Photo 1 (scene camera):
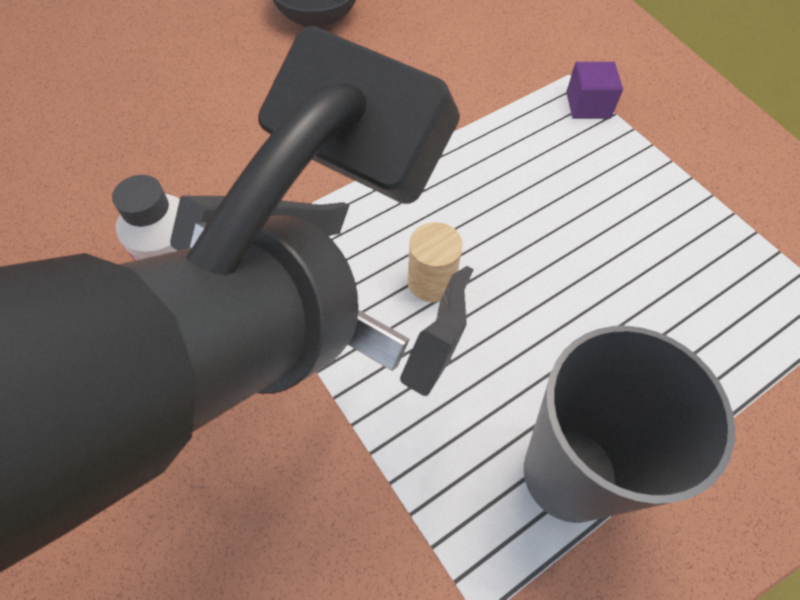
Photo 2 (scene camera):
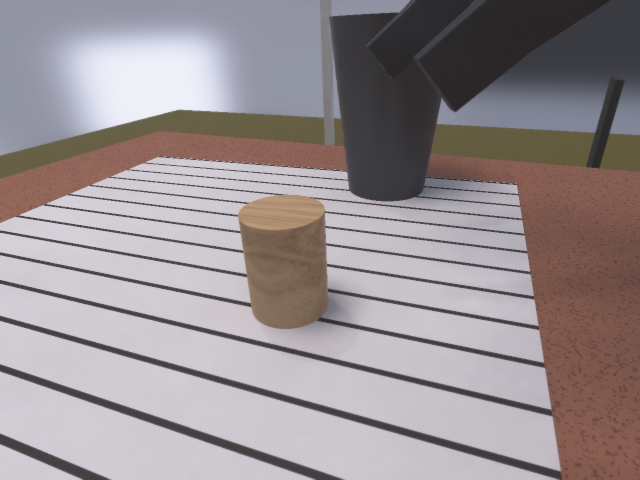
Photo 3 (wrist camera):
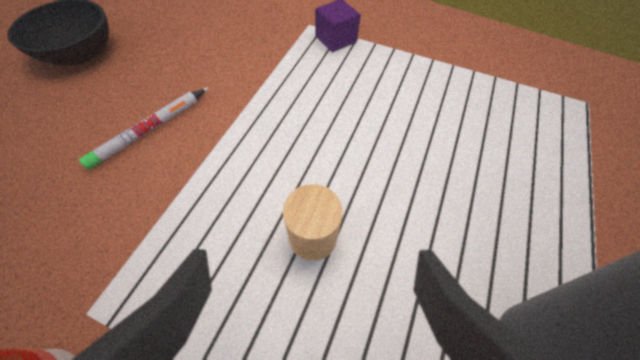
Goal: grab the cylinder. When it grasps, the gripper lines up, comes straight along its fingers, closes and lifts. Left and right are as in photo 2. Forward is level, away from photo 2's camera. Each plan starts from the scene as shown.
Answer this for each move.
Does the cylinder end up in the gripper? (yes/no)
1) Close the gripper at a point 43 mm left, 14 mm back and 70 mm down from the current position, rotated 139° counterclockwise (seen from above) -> yes
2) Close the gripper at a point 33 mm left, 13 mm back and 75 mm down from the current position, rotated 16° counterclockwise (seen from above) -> yes
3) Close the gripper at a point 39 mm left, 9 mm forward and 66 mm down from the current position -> yes
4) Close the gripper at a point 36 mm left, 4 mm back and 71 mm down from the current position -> yes
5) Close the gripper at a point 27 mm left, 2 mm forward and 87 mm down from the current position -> no
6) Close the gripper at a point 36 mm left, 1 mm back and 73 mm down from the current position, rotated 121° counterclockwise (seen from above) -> yes
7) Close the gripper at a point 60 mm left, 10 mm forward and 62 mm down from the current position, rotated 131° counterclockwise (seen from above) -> no
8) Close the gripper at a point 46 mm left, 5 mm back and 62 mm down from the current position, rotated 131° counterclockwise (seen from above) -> yes
